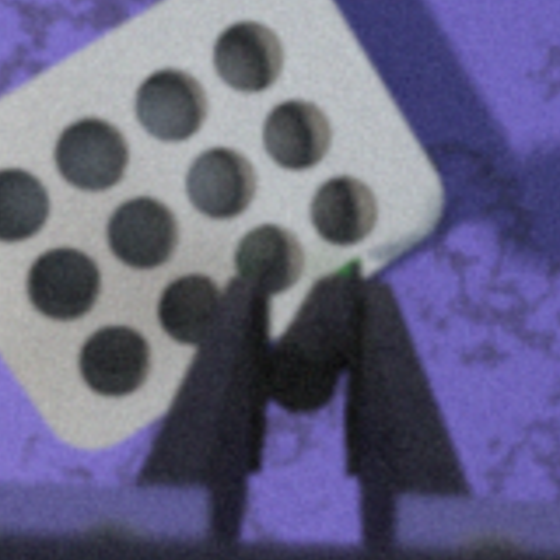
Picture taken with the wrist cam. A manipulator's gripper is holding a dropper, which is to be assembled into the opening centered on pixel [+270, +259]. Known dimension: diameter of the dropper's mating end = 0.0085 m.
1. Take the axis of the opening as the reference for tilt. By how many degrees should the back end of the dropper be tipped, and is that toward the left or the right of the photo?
20°, toward the right.
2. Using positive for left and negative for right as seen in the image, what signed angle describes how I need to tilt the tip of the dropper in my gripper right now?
20°
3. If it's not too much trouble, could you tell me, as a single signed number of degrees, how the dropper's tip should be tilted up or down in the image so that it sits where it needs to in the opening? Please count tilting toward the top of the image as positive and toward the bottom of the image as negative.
-9°
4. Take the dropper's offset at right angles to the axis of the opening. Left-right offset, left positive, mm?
-15 mm
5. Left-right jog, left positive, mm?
15 mm
